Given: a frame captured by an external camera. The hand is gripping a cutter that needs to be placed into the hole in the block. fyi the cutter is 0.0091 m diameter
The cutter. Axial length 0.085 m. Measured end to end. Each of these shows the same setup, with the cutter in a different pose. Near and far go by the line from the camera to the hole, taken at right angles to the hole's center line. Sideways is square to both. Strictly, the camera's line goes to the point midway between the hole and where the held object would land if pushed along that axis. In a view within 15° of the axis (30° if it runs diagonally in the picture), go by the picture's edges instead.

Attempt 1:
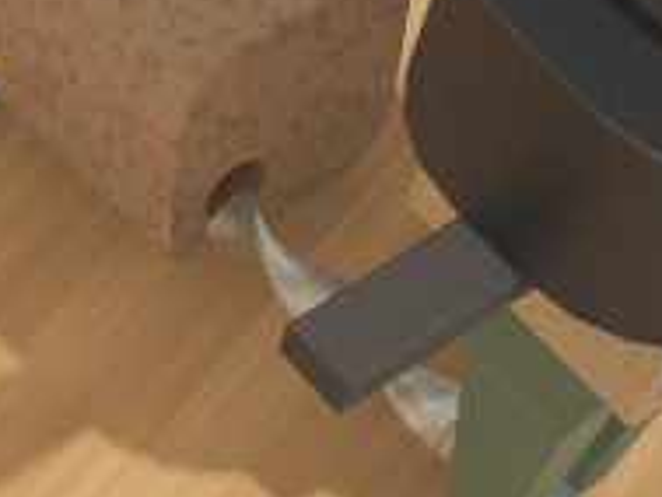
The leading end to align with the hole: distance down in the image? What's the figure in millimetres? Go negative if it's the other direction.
-3.1

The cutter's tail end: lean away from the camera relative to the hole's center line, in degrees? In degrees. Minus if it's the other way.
1

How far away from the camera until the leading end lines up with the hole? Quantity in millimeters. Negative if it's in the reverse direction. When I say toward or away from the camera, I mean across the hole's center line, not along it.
1.8

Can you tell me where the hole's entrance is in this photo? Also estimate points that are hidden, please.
[235, 190]

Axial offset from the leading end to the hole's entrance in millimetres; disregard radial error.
2.1 mm

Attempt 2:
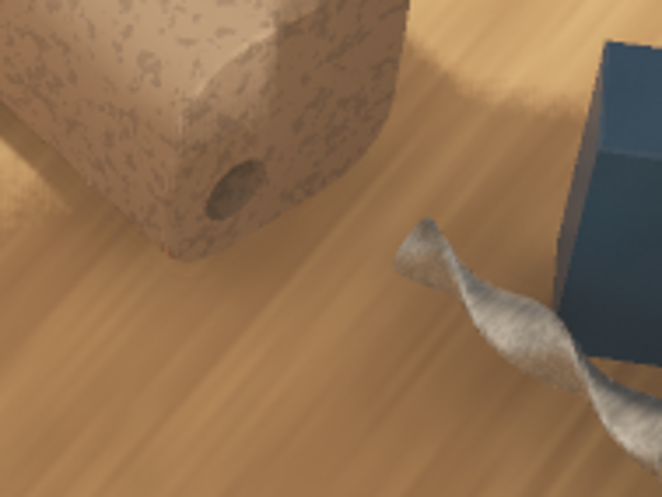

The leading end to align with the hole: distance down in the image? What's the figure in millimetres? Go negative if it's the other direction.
10.6

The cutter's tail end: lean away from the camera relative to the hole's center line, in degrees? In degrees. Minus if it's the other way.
2

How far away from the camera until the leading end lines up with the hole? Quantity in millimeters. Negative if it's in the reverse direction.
-6.1

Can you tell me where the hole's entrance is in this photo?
[235, 190]

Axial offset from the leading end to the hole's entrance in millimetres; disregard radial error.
22.3 mm

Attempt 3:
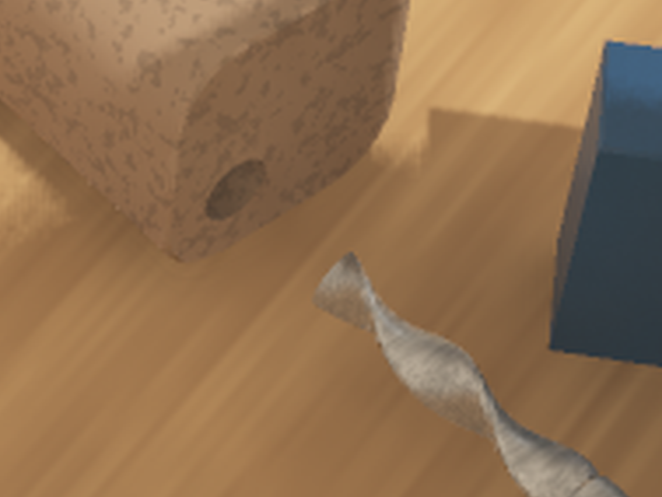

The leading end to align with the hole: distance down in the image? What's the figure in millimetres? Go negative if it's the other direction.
0.0

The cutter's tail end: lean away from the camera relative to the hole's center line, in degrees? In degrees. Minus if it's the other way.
0

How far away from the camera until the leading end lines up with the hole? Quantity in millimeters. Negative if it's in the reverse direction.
0.0

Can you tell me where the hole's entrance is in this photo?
[235, 190]

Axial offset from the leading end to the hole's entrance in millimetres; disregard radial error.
20.0 mm

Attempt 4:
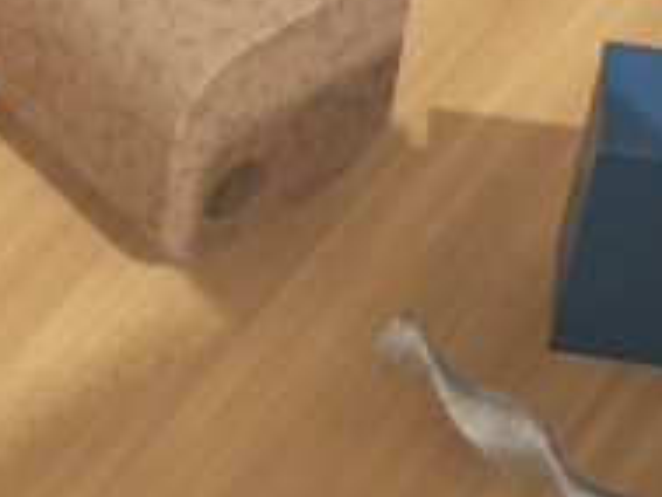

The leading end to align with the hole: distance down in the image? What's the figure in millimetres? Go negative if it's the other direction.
-0.6

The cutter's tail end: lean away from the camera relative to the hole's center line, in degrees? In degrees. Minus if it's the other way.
1

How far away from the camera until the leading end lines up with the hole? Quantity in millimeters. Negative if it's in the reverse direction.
-5.5

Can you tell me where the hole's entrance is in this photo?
[235, 190]

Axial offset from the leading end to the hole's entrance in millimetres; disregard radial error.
29.4 mm

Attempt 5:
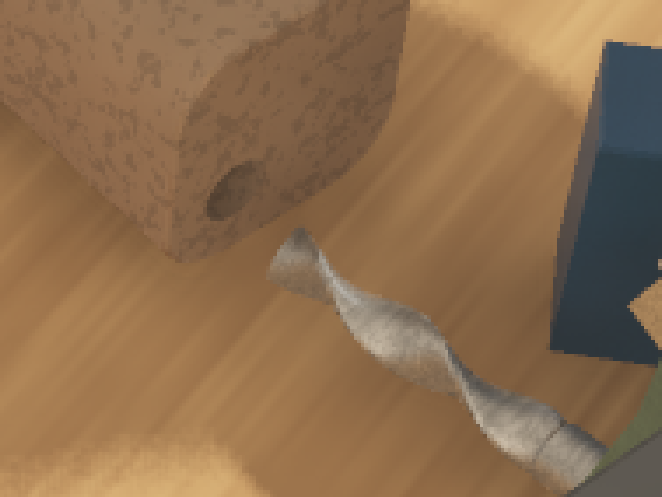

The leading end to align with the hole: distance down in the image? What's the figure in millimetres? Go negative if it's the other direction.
-1.9

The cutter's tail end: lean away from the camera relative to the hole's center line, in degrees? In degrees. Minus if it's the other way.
3

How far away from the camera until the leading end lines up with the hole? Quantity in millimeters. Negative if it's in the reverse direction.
-3.5

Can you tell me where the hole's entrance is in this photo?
[235, 190]

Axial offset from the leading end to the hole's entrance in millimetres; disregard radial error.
10.4 mm
